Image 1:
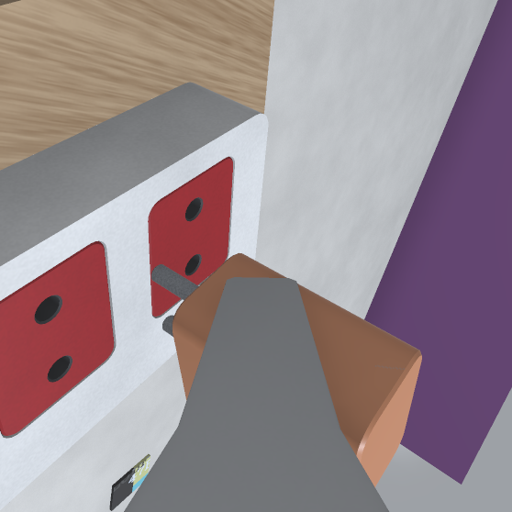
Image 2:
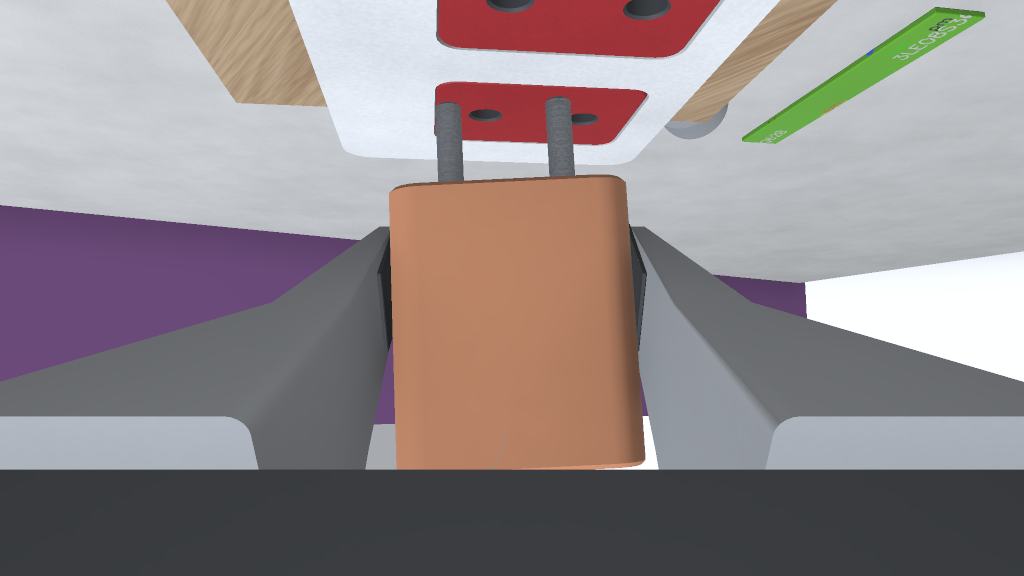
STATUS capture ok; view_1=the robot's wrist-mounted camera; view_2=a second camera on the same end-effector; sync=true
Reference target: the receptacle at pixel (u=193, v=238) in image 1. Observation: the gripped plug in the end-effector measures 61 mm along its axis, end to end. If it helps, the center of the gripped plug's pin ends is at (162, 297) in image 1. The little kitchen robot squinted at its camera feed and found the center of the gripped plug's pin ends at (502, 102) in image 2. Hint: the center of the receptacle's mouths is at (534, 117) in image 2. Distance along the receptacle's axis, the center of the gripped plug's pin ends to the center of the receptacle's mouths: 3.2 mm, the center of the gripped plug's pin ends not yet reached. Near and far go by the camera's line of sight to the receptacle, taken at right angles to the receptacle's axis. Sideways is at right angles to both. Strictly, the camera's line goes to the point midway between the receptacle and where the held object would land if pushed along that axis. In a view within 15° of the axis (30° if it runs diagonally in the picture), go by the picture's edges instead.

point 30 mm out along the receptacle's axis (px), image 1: (289, 295)
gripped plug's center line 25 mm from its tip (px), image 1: (241, 349)
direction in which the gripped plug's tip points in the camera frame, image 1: [-0.79, -0.37, 0.48]
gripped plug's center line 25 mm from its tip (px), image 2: (509, 244)
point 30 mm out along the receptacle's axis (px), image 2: (534, 269)
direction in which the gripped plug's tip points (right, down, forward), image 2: [-0.05, -0.99, 0.13]
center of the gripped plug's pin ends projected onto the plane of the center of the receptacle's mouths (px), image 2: (502, 84)
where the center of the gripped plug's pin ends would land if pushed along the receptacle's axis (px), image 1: (152, 291)
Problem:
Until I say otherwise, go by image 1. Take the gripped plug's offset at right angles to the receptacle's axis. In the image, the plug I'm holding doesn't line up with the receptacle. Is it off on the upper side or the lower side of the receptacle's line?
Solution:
lower
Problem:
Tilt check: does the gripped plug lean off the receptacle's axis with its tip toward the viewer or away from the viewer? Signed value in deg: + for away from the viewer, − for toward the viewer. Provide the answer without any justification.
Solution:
2
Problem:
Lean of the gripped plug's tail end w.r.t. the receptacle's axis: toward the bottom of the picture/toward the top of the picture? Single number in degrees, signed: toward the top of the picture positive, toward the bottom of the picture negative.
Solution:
1
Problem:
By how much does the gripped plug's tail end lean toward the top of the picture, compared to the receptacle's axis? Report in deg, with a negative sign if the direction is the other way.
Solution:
1
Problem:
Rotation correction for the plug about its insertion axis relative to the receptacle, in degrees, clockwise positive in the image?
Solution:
+7
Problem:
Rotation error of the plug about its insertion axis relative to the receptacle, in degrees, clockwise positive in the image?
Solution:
-7
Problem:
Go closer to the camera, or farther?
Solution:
Farther.
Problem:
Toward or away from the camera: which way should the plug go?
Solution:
Away from the camera
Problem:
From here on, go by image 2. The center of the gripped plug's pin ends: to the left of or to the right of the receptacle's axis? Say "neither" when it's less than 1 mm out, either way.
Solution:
left
